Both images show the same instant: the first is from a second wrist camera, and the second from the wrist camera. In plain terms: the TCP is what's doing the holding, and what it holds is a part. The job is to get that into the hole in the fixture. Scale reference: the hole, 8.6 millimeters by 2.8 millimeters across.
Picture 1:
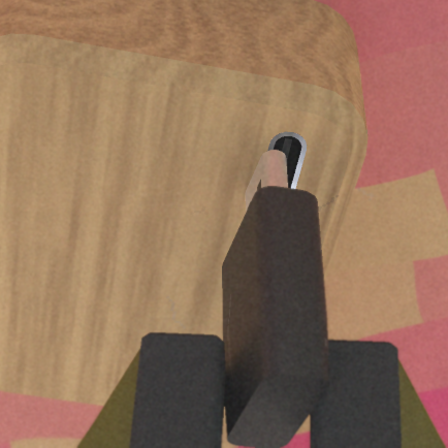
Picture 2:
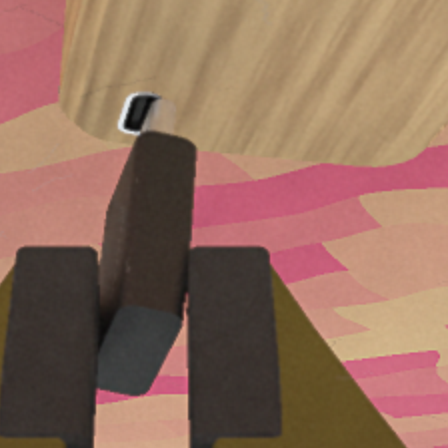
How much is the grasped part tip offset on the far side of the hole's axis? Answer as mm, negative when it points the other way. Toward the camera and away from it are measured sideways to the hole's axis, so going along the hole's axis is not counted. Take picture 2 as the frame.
+0.1

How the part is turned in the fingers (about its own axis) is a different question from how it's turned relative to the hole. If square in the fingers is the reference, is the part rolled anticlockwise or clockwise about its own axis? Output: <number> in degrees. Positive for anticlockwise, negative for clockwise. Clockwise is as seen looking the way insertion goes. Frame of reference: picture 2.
-15

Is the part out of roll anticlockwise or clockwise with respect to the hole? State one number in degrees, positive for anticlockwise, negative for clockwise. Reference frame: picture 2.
-5

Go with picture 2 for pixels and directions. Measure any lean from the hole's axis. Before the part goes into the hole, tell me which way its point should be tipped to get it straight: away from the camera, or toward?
Toward

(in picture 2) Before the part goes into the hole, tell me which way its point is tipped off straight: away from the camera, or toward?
Away

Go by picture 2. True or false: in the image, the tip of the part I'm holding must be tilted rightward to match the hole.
False
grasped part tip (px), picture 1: (265, 173)
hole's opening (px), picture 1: (281, 169)
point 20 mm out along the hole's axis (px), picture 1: (282, 308)
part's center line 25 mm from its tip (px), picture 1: (275, 401)
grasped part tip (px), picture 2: (156, 123)
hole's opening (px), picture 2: (140, 113)
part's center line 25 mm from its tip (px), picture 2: (134, 341)
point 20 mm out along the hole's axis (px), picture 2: (133, 305)
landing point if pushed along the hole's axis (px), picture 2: (156, 114)
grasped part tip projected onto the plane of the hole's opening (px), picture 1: (265, 167)
